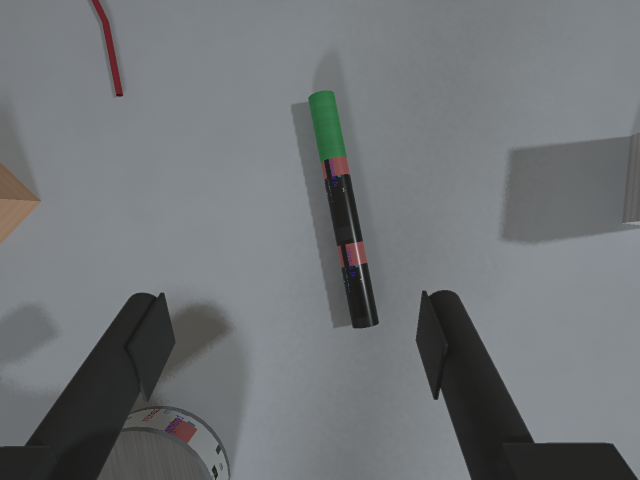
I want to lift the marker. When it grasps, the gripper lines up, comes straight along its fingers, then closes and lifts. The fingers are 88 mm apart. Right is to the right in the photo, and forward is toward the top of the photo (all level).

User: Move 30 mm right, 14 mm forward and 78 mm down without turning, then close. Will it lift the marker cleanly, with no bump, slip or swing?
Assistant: No

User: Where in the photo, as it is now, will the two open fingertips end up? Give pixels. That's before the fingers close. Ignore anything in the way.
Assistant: [278, 270] and [438, 269]

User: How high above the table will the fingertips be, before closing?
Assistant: 26 mm
